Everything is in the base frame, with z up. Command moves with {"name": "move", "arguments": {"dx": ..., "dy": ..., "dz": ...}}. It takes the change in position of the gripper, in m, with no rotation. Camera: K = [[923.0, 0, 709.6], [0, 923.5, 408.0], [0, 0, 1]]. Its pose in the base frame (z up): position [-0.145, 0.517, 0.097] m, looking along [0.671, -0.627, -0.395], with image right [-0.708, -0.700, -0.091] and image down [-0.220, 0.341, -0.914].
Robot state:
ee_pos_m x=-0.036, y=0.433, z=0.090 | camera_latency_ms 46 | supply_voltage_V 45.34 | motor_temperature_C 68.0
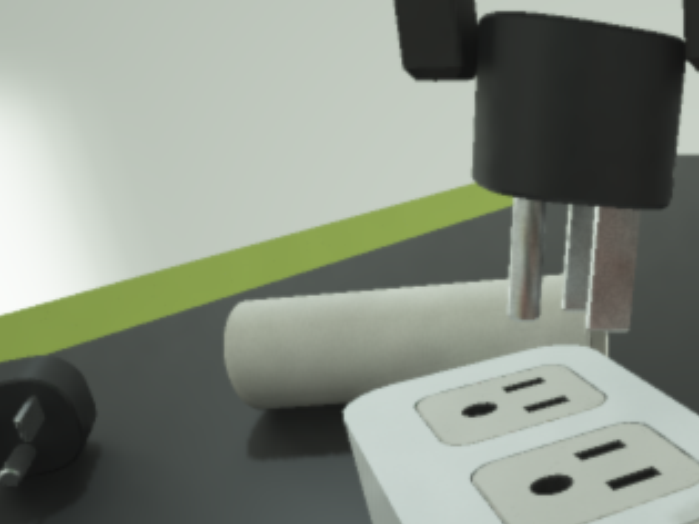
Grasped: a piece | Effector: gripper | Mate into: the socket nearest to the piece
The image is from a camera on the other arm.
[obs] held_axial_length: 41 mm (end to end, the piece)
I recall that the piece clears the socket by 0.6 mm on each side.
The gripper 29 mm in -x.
{"name": "move", "arguments": {"dx": -0.029, "dy": 0.000, "dz": 0.000}}
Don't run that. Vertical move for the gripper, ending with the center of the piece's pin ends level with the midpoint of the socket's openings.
{"name": "move", "arguments": {"dx": 0.000, "dy": 0.000, "dz": -0.024}}
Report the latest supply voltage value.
45.34 V
